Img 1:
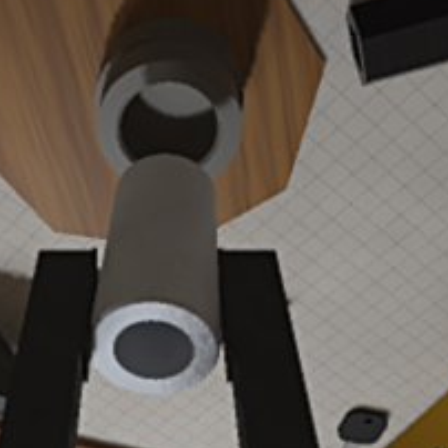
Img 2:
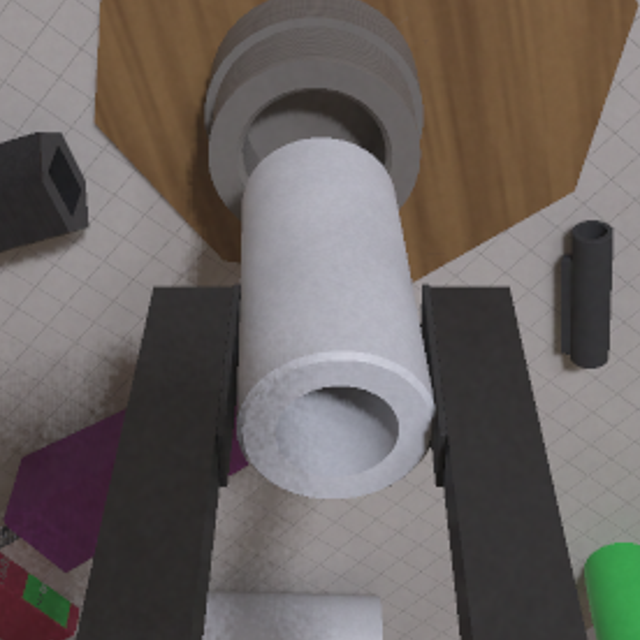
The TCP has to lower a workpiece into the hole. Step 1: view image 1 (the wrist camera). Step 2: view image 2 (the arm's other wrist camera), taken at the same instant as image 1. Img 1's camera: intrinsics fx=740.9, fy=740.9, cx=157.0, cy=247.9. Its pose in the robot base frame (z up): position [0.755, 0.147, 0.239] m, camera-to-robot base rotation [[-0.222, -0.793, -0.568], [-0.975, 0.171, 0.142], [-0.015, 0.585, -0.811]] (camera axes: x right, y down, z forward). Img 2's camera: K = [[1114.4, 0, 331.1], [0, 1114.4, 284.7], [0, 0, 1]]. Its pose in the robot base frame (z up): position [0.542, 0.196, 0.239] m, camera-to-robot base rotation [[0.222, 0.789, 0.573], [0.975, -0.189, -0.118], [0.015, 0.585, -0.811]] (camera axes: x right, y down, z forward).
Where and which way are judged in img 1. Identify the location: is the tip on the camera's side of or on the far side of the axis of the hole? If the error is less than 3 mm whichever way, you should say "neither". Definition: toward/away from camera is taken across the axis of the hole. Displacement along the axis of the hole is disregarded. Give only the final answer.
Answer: Far side
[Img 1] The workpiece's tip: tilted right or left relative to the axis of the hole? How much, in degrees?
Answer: 2.1° right
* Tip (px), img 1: (165, 199)
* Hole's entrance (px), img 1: (169, 130)
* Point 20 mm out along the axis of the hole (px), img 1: (169, 162)
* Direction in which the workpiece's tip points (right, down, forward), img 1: [0.05, -0.58, 0.81]
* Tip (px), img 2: (319, 205)
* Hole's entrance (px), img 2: (314, 159)
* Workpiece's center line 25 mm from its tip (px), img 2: (325, 284)
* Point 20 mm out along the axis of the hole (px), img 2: (314, 209)
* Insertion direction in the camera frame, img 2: [-0.02, -0.58, 0.81]
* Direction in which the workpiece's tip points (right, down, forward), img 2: [-0.05, -0.58, 0.81]
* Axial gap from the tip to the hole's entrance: 29.1 mm
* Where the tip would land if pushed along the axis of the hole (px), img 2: (318, 131)
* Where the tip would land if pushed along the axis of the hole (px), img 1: (166, 149)
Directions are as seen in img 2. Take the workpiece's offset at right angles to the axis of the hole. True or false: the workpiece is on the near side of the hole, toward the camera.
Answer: True
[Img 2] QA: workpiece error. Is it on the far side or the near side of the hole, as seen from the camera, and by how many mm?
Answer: Near side, 6.5 mm
